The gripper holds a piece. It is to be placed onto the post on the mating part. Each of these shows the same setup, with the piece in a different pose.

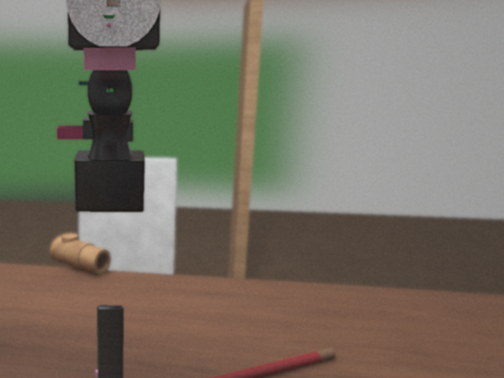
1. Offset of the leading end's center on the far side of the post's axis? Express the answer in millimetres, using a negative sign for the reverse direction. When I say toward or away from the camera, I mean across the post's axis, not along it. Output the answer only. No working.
-1.9
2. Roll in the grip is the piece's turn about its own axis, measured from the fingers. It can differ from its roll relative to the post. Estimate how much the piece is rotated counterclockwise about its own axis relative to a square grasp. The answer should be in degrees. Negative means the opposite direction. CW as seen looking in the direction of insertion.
0.0
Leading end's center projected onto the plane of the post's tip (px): x=110, y=308

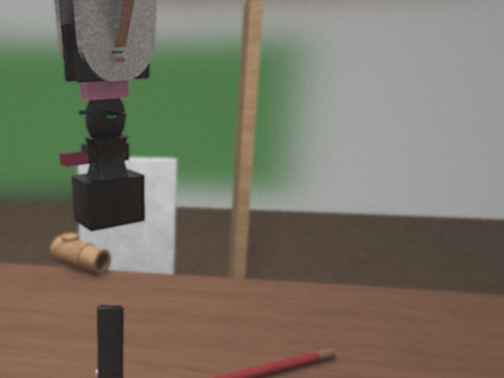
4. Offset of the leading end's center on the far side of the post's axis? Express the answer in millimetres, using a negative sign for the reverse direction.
8.6
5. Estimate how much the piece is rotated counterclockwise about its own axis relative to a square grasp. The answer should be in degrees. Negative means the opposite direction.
0.0
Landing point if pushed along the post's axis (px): x=109, y=294

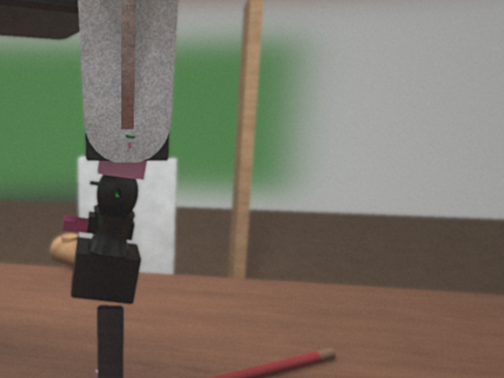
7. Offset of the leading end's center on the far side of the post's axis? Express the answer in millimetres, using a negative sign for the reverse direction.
2.3
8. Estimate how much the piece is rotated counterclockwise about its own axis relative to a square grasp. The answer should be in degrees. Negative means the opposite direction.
5.1
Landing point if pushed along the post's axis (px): x=101, y=302

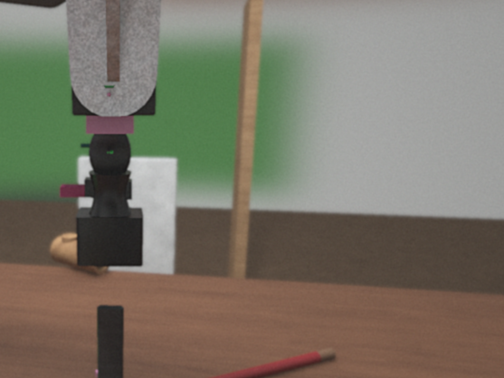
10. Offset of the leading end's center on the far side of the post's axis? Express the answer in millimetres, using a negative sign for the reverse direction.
0.0
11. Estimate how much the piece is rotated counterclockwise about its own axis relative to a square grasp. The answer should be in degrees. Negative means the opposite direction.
0.0
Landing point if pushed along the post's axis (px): x=110, y=305

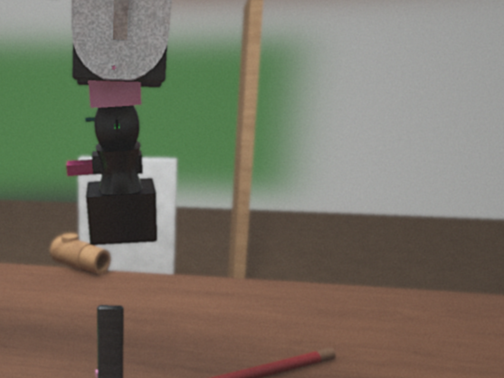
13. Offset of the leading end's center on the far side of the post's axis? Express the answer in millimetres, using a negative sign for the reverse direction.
-2.2
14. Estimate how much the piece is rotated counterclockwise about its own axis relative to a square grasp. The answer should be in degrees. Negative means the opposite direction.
0.6
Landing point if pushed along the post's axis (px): x=122, y=309

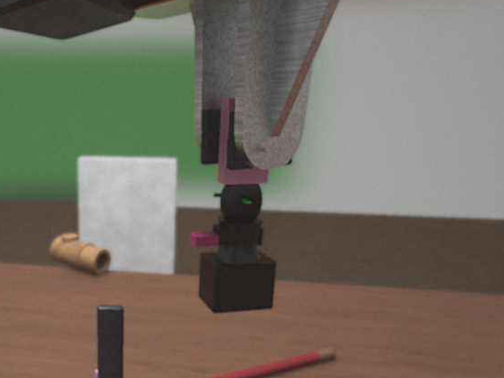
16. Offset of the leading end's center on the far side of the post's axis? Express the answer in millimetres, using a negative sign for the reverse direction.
5.1
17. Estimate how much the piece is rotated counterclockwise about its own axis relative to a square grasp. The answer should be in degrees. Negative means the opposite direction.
-18.1
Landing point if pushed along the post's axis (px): x=234, y=305

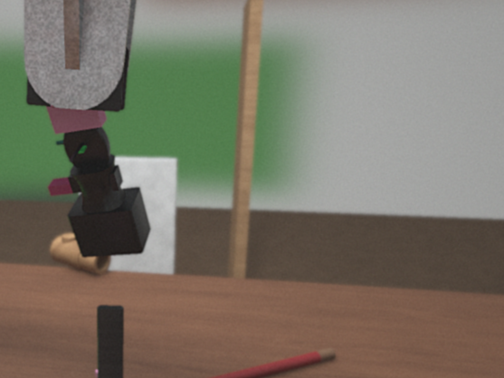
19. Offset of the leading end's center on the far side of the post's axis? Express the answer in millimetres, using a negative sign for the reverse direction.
0.1
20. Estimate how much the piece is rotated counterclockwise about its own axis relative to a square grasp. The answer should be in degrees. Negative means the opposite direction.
-13.6
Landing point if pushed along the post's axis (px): x=116, y=305

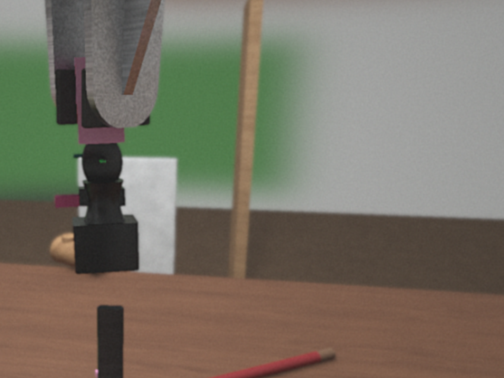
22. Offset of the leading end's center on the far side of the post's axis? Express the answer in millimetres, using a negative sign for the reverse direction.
2.5
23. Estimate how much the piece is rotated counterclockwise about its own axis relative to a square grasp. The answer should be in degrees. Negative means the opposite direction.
-31.8
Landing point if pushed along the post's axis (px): x=106, y=302
